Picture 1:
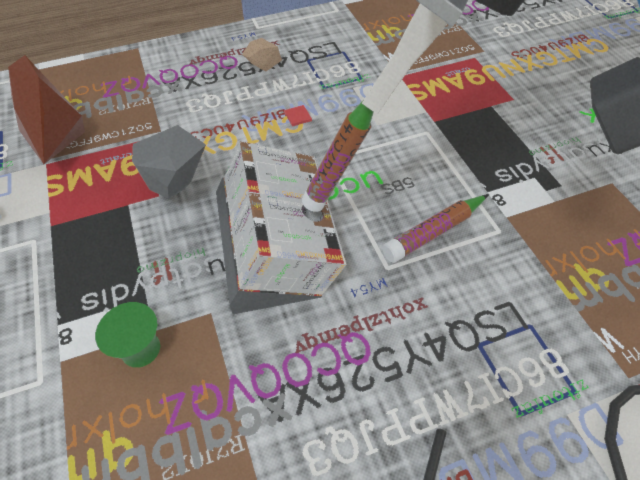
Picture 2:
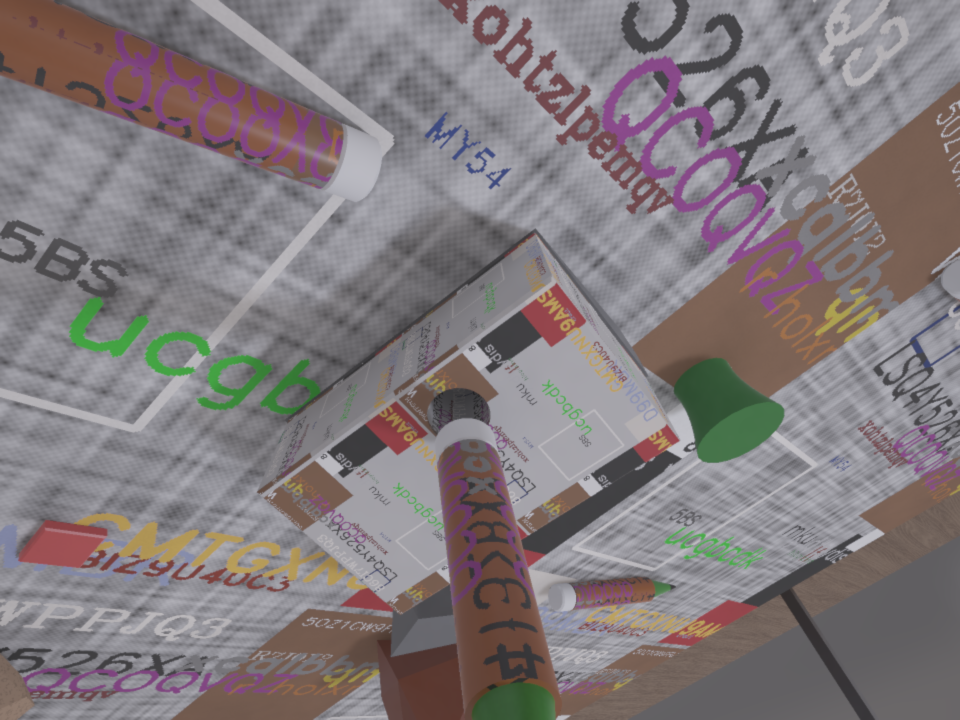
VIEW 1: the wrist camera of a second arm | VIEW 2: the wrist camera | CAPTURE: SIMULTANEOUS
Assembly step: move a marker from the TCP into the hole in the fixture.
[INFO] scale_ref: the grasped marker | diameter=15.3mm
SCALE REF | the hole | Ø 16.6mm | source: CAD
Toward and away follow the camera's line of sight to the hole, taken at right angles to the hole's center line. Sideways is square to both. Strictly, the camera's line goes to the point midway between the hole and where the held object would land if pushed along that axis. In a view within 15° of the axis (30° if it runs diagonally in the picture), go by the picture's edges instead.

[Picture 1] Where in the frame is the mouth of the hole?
(312,212)

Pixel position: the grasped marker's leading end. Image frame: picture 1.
(312,203)

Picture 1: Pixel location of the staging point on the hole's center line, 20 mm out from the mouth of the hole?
(325,192)

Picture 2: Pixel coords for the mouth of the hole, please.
(458,415)

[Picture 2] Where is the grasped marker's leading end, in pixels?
(464,441)

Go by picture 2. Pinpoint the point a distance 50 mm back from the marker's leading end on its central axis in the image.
(492,593)

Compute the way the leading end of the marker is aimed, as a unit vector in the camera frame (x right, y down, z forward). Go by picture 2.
[-0.11, -0.46, 0.88]

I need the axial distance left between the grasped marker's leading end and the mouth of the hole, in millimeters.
7.1 mm

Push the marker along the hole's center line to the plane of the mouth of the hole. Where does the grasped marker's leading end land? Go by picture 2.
(464,427)

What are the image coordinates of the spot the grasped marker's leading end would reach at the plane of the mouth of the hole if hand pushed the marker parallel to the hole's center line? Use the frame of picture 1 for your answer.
(307,210)

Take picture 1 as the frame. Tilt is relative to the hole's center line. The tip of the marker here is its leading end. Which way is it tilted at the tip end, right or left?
right

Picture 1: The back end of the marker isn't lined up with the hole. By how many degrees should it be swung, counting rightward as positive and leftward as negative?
+2°

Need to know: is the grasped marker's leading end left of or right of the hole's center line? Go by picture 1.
left

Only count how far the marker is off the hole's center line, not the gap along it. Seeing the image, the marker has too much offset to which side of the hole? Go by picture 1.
The left

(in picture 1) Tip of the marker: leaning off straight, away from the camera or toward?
Away

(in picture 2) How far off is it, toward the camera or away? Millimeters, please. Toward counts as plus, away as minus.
-3.4 mm

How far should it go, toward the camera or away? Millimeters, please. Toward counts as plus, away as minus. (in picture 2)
+3.4 mm
